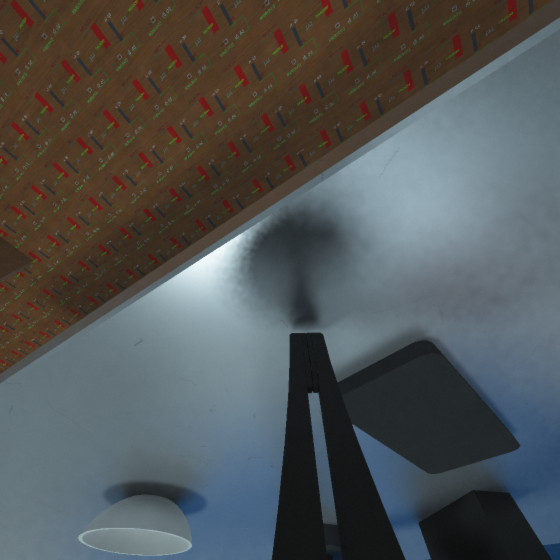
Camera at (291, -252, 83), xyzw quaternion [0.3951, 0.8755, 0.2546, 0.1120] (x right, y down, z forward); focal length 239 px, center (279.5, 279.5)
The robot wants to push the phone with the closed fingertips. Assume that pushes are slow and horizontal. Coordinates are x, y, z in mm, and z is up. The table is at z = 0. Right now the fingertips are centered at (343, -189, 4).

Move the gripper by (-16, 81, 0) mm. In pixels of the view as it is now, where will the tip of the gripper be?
(429, 388)

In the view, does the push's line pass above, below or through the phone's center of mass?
Above it

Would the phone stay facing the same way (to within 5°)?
No.
